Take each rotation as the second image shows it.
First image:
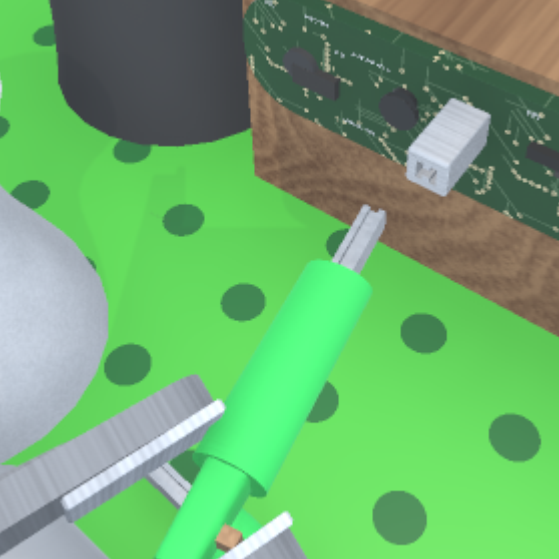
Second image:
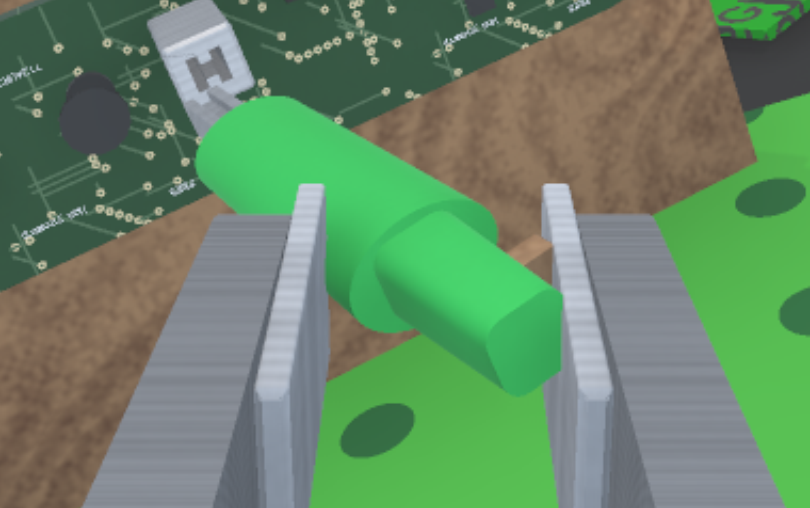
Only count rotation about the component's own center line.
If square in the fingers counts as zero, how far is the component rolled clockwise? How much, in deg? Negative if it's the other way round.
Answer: -24
